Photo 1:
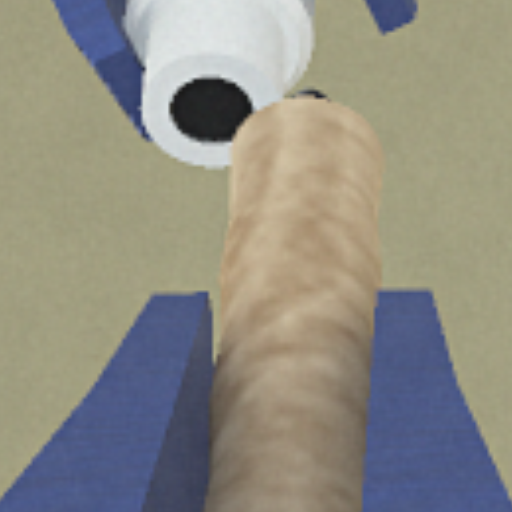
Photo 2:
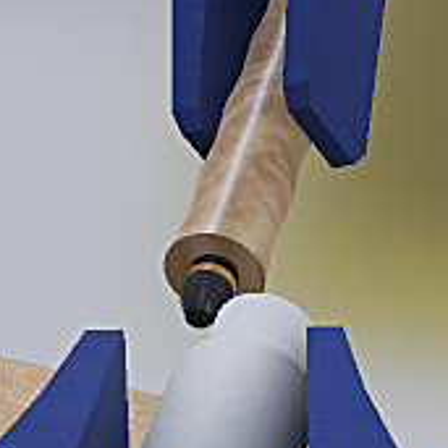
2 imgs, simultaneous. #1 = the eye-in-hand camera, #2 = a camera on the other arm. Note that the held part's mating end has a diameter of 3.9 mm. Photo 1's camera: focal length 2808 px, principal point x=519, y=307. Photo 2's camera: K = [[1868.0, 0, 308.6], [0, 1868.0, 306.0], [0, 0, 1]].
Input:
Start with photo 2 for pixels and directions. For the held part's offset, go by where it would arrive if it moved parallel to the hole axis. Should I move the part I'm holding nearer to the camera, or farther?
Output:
I should move it nearer.
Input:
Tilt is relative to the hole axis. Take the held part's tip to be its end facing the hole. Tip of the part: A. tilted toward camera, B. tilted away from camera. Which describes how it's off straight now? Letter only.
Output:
B
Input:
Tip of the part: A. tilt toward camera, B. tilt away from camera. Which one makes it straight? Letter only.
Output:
A
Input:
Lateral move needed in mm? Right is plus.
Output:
5.1 mm
